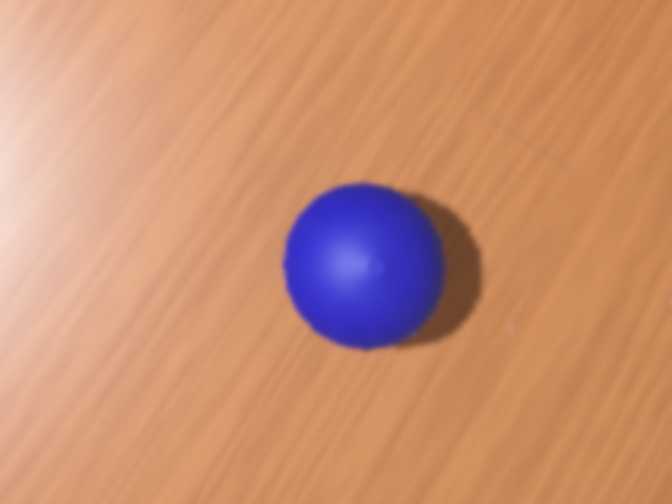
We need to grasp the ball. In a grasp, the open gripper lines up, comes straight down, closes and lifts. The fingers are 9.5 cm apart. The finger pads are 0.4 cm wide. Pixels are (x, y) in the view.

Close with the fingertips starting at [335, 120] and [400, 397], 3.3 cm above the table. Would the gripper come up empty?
No.
